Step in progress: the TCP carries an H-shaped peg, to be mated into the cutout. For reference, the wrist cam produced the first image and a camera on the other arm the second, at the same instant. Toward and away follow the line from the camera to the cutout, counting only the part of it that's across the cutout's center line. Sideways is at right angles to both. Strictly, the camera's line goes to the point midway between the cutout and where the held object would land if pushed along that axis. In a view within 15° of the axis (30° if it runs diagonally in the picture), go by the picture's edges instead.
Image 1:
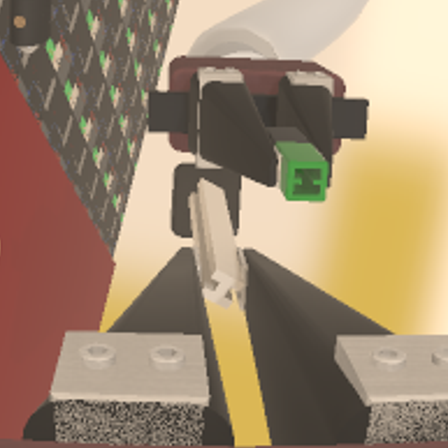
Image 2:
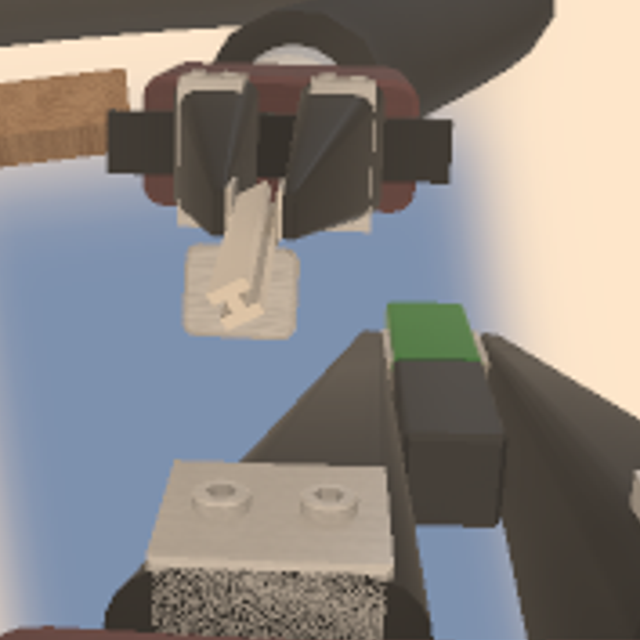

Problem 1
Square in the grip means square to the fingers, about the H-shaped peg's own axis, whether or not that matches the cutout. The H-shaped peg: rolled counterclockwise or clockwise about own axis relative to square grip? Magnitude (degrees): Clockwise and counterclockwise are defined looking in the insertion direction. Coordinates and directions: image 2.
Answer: Clockwise, 28 deg
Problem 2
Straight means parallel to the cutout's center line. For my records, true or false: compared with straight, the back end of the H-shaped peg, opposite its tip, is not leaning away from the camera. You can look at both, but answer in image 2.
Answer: True
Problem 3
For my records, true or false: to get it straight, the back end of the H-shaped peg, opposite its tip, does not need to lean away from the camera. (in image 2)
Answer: False
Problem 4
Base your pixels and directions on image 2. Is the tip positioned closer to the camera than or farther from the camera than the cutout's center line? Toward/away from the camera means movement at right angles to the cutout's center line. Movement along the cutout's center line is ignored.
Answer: Closer
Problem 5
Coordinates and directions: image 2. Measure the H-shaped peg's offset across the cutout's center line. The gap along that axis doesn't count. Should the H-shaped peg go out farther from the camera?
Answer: Yes
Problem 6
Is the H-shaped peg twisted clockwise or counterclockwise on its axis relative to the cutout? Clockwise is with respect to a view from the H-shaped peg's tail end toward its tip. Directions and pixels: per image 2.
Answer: Clockwise
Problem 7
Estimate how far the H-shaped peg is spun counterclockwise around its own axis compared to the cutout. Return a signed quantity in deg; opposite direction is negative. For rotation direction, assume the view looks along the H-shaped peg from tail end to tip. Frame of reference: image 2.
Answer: -28
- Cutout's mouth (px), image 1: x=307, y=181
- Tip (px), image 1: x=206, y=194
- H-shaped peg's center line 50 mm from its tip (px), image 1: x=219, y=272
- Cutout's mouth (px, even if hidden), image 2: x=423, y=338
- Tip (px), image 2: x=235, y=304
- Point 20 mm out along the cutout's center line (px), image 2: x=415, y=301
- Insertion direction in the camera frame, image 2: [0.01, 0.27, -0.96]
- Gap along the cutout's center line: 7.9 mm
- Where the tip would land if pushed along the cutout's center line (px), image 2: x=231, y=319
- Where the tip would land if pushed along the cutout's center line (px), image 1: x=204, y=186
